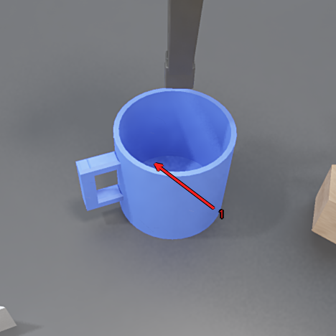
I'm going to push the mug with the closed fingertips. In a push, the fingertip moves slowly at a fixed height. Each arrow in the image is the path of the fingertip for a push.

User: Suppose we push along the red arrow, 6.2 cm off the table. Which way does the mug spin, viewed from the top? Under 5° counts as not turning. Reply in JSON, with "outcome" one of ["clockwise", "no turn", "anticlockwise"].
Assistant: {"outcome": "clockwise"}
